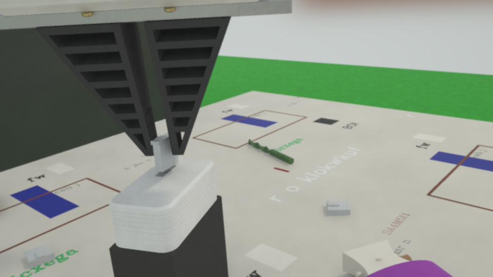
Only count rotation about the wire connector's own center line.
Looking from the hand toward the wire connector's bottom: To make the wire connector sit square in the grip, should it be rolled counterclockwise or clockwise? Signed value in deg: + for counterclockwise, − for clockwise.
22
